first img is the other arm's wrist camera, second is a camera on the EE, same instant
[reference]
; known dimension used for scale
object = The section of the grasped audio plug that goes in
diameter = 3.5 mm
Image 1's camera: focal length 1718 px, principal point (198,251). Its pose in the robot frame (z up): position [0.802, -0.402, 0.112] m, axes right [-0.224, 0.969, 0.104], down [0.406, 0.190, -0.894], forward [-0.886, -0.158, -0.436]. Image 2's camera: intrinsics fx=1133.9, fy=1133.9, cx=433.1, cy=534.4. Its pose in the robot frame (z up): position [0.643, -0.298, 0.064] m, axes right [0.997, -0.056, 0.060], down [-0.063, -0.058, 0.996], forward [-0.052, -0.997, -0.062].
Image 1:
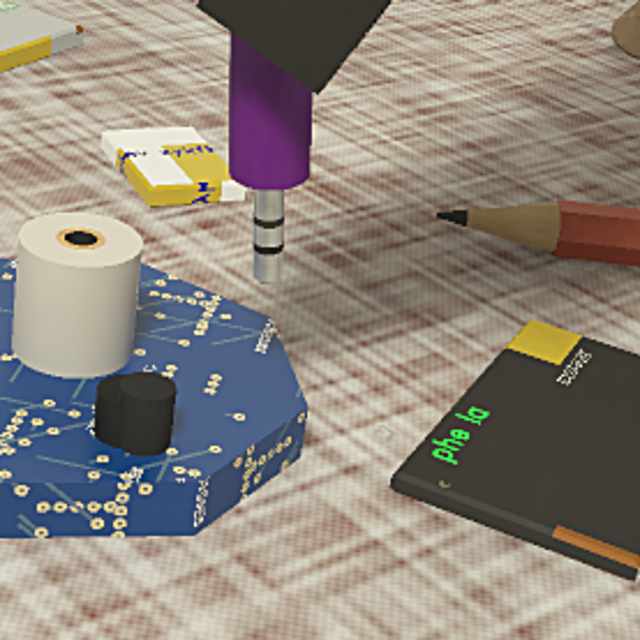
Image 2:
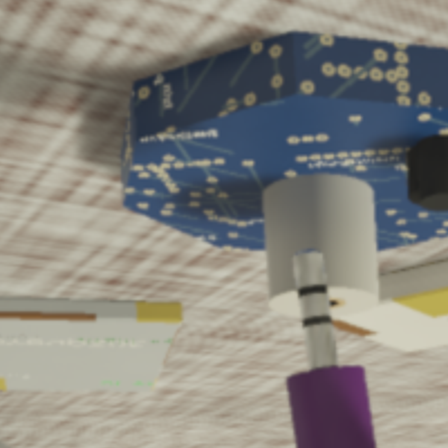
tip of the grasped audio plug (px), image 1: (267,279)
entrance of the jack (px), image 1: (80,238)
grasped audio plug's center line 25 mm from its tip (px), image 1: (271,82)
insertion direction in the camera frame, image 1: [-0.10, 0.89, 0.44]
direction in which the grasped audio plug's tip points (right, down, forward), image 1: [0.01, 0.87, 0.49]
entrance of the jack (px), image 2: (324,303)
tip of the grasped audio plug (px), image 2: (306,251)
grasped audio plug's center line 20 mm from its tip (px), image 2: (332,424)
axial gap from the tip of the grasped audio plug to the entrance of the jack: 0.3 mm
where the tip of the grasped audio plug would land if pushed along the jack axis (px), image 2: (306,249)
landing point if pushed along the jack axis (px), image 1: (267,281)
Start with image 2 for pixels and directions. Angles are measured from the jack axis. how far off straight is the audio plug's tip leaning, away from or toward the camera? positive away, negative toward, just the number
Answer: -5°
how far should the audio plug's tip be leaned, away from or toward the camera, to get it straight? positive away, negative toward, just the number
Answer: +5°
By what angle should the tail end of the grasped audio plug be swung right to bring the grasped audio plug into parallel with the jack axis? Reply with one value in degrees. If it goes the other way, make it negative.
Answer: -6
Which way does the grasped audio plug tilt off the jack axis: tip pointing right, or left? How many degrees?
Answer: left, 6°
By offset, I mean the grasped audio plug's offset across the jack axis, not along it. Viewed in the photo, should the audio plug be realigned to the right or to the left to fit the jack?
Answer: Right
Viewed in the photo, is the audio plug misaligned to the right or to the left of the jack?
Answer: Left
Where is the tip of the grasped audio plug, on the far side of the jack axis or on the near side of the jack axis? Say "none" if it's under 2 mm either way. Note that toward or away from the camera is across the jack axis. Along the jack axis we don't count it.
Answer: near side
